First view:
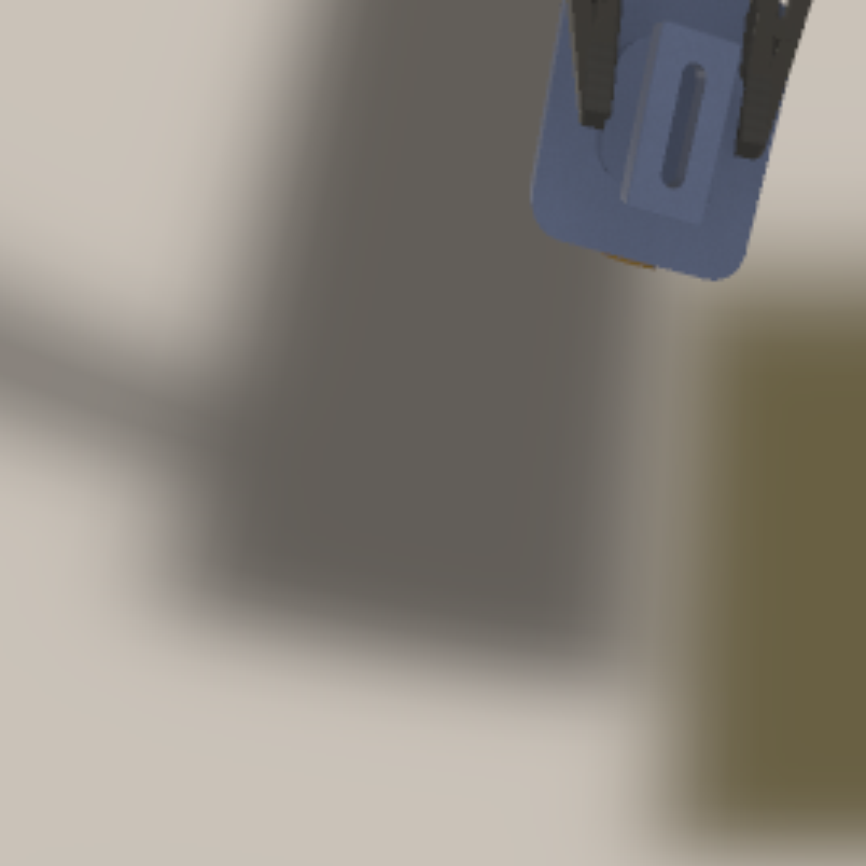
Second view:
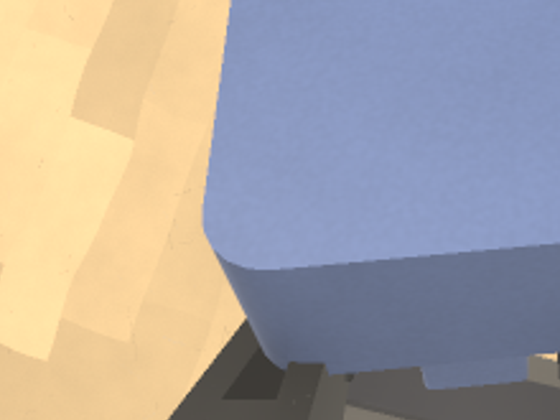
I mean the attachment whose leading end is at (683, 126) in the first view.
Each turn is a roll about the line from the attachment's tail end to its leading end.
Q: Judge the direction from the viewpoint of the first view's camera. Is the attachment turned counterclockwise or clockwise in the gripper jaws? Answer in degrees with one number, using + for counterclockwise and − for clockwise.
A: -5
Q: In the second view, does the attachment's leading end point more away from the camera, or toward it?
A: away
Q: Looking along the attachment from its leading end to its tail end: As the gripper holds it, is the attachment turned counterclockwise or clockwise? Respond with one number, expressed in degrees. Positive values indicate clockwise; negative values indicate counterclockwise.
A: 5
